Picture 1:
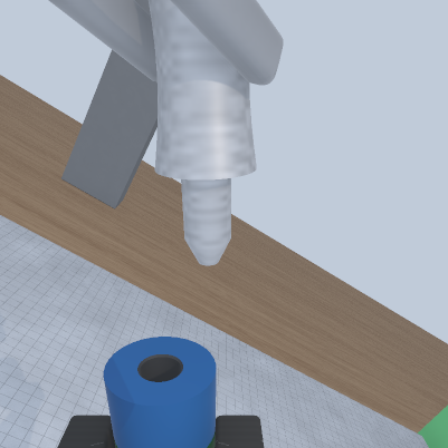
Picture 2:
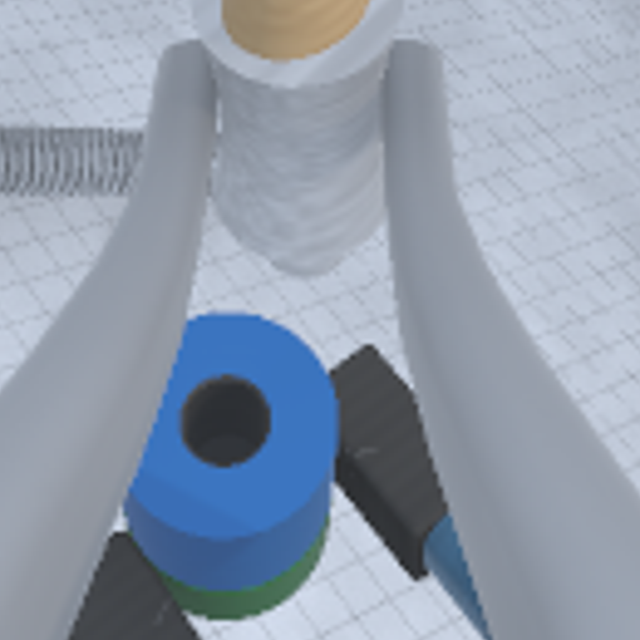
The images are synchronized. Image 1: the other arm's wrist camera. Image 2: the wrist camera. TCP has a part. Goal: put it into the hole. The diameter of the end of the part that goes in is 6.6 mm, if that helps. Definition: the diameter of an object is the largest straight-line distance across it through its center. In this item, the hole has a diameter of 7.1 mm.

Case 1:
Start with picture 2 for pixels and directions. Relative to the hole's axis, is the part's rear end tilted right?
No
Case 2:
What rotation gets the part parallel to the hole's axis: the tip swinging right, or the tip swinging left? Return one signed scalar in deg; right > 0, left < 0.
-2
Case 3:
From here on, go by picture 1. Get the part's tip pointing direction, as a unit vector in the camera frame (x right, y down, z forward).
[0.02, 0.84, 0.54]
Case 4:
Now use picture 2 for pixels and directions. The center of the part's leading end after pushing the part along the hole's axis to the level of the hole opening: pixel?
(301, 361)
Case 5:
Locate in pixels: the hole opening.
(225, 420)
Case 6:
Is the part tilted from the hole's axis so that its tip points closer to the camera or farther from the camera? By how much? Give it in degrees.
0°
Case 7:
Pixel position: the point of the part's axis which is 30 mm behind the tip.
(299, 53)
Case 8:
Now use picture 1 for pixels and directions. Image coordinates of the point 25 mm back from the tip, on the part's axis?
(202, 60)
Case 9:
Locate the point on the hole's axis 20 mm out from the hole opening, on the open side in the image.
(152, 259)
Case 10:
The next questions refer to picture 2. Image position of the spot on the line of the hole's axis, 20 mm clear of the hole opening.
(221, 320)
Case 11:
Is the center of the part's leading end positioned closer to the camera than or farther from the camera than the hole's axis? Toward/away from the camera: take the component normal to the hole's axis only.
Farther
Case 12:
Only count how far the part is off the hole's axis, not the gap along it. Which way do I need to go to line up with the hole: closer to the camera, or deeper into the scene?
Closer to the camera.
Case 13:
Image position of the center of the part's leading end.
(306, 259)
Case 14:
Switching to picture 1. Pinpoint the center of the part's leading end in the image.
(208, 261)
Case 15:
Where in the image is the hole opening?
(160, 367)
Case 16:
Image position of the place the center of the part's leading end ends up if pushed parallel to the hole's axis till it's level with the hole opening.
(208, 367)
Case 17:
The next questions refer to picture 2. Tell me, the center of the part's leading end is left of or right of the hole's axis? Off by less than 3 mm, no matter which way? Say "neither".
Right
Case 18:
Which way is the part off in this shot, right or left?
It's off to the right.
